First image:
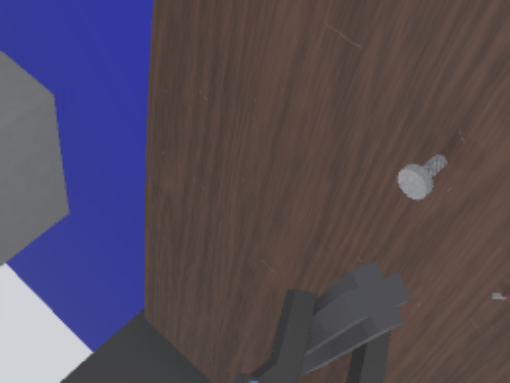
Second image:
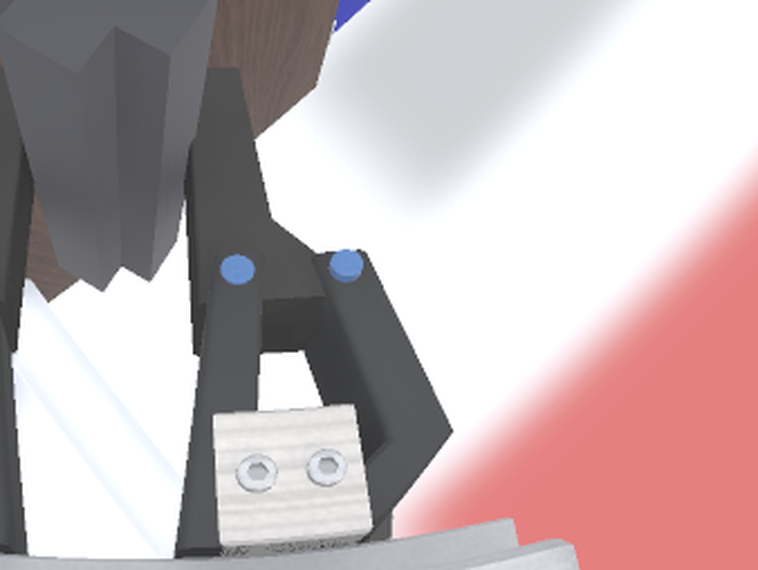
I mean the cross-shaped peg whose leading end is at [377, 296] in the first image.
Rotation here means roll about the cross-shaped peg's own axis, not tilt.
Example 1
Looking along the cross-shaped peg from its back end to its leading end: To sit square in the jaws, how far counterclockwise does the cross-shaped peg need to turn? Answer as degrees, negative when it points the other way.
32
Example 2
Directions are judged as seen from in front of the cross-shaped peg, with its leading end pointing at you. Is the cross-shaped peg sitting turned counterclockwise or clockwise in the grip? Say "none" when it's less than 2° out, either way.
Counterclockwise
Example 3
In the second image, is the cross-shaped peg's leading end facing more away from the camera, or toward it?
Away
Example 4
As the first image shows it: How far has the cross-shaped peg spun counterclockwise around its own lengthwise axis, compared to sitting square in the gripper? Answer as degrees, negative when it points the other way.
32
